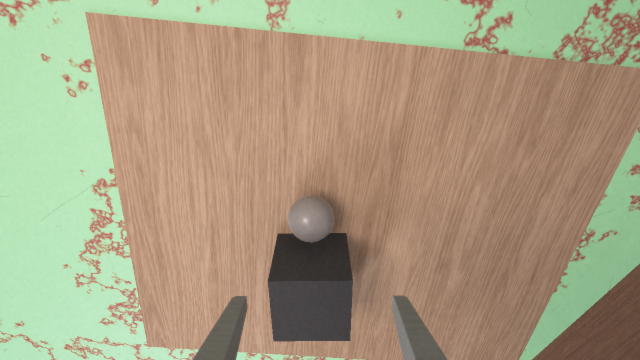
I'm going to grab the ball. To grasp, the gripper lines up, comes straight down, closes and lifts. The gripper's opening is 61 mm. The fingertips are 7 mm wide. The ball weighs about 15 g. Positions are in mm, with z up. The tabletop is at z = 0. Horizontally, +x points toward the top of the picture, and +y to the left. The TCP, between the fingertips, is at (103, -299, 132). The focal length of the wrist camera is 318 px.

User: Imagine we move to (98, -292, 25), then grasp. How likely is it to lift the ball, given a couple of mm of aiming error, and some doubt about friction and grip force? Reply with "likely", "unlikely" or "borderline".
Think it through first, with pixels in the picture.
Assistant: Open fingertips: (268, 195) and (351, 195)
Their height above the table: 25 mm
Way in: clear.
Between the pads: nothing. They close 4 mm to the side of it.
Answer: unlikely
